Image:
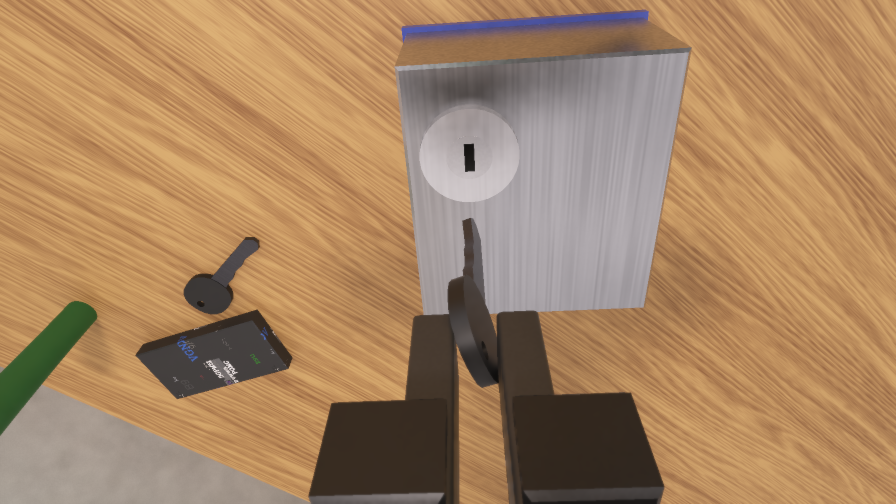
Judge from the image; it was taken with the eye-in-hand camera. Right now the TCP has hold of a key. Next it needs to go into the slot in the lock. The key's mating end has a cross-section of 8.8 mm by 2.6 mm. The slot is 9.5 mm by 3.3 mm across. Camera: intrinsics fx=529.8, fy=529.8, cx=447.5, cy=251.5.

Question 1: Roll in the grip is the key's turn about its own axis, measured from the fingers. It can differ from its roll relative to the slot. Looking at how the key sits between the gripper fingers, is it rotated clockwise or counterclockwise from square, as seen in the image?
Counterclockwise
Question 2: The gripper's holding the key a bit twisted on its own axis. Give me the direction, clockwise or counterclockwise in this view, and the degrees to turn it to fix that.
Clockwise, 19°
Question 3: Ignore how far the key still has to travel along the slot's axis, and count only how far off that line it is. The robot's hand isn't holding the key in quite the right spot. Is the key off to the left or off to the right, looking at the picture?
It's off to the left.
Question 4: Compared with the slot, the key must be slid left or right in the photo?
Right
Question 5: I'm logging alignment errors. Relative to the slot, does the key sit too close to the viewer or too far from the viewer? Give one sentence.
It sits too far from the viewer.
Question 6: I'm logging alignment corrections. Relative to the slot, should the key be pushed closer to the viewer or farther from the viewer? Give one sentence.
It should be pushed closer to the viewer.
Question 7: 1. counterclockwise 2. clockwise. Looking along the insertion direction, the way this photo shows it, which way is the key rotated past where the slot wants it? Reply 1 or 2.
1
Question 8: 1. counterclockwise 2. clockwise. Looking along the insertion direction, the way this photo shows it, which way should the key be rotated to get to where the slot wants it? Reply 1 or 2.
2
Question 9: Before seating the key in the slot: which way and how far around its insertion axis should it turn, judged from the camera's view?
clockwise 19°
